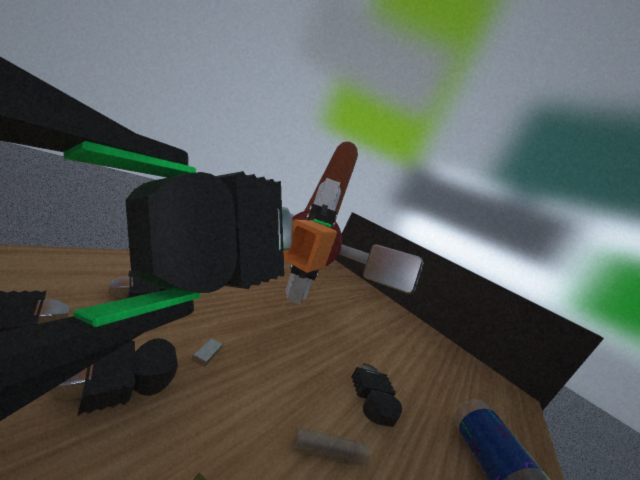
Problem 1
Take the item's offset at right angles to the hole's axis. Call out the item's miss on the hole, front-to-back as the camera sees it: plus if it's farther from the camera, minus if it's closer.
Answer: -6.3 mm
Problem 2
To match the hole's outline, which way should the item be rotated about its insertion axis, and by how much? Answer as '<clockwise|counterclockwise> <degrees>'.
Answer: clockwise 22
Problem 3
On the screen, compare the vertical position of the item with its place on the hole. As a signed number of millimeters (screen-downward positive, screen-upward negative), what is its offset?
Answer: -11.4 mm
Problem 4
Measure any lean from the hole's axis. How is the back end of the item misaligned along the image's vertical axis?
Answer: Tilted down
